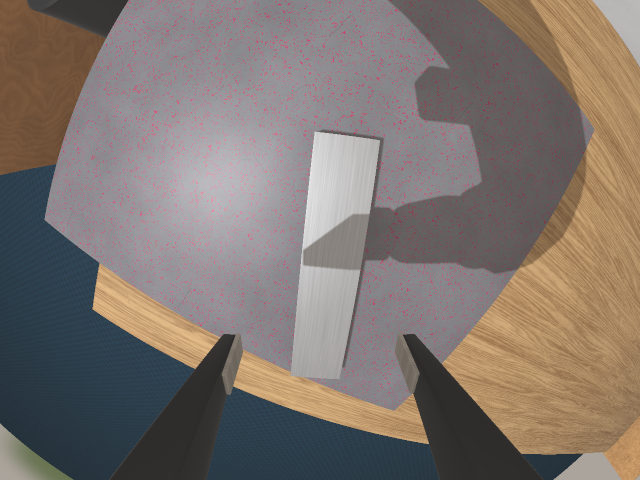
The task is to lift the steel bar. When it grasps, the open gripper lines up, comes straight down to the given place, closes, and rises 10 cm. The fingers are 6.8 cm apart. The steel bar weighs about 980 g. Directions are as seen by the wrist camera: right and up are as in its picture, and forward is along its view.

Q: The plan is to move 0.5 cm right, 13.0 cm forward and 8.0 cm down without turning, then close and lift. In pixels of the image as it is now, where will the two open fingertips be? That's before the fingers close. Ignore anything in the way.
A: (288, 378) and (362, 377)

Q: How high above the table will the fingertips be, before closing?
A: 0.3 cm

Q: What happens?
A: The fingers miss it, and close on air.
